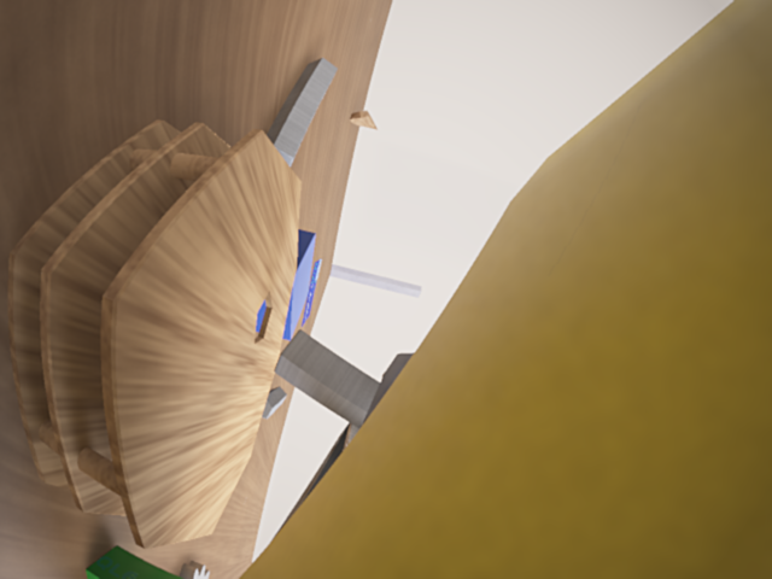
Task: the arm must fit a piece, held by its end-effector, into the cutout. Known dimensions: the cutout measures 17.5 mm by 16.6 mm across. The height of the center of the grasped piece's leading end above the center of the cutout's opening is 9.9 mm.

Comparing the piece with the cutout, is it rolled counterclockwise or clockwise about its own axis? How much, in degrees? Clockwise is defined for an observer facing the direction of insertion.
counterclockwise, 18°
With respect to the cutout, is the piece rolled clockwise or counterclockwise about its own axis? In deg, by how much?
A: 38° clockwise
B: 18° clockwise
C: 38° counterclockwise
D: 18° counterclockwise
D
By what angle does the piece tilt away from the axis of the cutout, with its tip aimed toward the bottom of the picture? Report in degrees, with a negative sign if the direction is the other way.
-21
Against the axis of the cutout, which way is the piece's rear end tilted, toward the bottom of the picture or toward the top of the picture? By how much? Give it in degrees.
down, 21°
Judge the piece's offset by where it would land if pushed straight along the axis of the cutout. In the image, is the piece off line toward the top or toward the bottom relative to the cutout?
Toward the bottom
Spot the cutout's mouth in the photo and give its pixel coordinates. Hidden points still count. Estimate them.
[263, 318]
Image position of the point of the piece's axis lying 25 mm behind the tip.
[354, 393]
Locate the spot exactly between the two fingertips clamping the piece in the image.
[383, 405]
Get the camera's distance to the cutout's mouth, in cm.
10.2 cm
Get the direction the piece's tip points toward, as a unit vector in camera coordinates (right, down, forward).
[-0.83, -0.56, 0.00]
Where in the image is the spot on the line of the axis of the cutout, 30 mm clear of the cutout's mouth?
[355, 341]
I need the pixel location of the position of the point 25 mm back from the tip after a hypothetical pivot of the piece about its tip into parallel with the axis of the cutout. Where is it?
[365, 367]
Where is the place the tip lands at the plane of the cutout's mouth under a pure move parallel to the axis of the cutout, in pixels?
[259, 340]
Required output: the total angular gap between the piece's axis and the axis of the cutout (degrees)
21°
